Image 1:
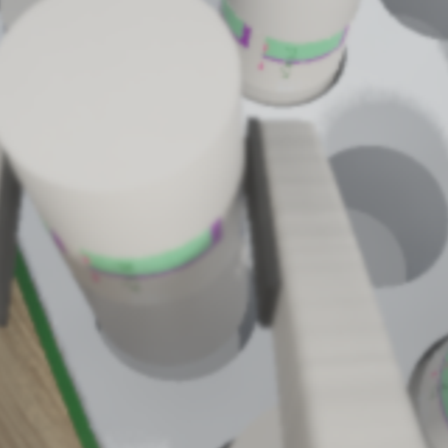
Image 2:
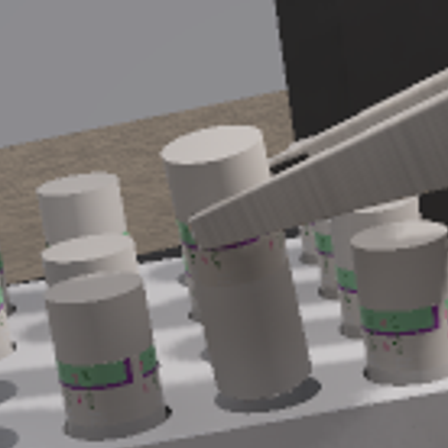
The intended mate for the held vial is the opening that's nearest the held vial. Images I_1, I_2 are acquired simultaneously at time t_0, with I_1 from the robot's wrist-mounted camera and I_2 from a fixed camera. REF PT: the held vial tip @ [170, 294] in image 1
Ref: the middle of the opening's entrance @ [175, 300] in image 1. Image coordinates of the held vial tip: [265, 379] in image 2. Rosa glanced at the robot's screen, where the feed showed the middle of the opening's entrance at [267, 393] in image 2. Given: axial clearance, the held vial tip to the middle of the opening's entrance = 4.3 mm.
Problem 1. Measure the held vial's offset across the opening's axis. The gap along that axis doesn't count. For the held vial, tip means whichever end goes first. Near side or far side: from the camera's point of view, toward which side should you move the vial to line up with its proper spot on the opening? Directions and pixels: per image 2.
Far side

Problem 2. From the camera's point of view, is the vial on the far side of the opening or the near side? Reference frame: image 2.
The near side

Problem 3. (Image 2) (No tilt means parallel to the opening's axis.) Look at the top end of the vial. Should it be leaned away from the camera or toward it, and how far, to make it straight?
Away from the camera, 6.4 degrees
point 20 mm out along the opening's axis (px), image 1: [181, 262]
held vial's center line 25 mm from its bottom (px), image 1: [155, 238]
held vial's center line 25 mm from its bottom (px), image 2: [245, 295]
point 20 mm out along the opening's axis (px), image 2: [257, 322]
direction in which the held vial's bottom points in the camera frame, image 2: [0.18, 0.89, 0.42]
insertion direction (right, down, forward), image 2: [0.13, 0.94, 0.31]
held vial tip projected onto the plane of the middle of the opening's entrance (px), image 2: [267, 394]
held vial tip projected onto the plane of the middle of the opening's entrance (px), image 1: [169, 301]
